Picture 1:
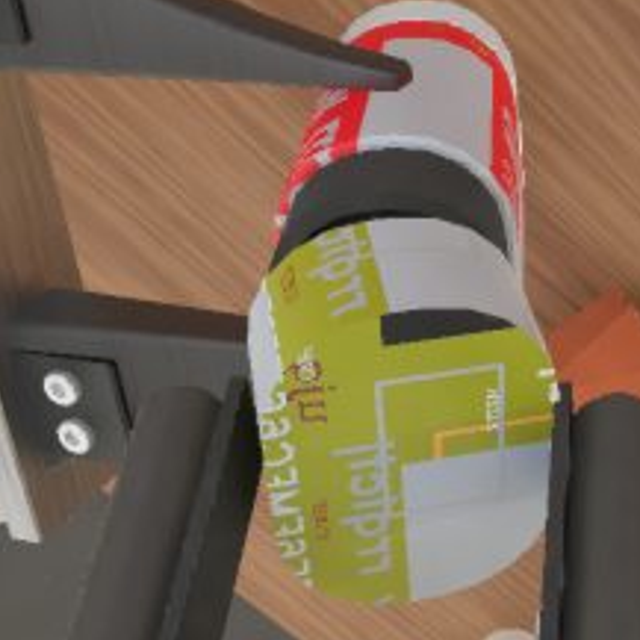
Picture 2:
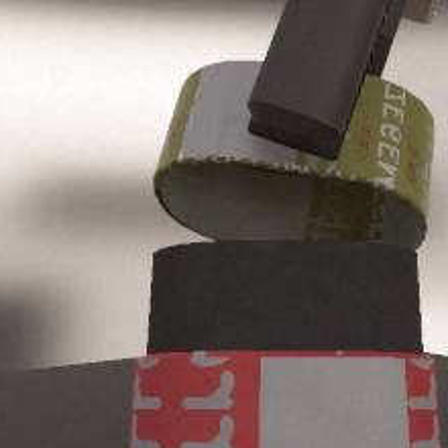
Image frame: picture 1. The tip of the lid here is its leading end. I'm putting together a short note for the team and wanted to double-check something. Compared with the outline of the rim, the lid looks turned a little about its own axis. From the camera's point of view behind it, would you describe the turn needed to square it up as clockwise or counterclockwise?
Counterclockwise

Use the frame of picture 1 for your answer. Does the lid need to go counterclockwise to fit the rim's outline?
Yes

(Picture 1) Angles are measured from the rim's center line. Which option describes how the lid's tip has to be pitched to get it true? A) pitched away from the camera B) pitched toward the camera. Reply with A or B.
A

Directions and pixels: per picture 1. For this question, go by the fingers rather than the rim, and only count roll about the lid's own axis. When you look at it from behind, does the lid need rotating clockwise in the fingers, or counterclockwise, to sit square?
counterclockwise

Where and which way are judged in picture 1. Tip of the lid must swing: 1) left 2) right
2
